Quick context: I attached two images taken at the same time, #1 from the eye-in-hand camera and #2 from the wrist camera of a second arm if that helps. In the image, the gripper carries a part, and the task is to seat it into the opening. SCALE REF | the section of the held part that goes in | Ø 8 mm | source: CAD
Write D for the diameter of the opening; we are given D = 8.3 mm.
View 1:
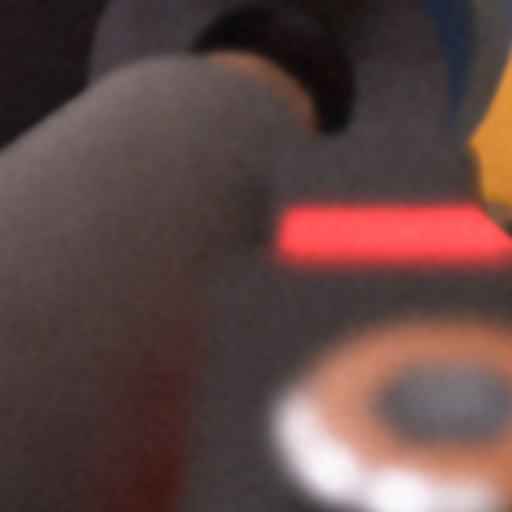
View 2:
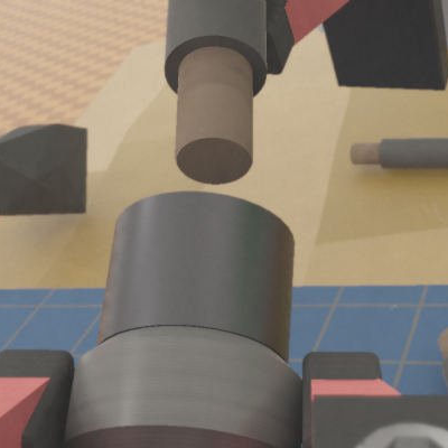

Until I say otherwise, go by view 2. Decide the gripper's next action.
Swing the part's tail end 4 degrees to the right and 4 degrees nearer to the camera, pivoting on its tip. Then guide it straight in.
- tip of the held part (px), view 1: (232, 142)
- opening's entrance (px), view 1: (267, 92)
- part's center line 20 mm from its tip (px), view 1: (146, 239)
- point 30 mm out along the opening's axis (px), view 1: (113, 292)
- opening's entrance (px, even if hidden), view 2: (205, 240)
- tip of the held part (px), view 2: (214, 161)
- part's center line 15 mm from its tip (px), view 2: (216, 53)
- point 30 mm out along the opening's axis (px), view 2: (229, 6)
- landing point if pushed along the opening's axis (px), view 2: (205, 241)
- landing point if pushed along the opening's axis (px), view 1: (270, 92)
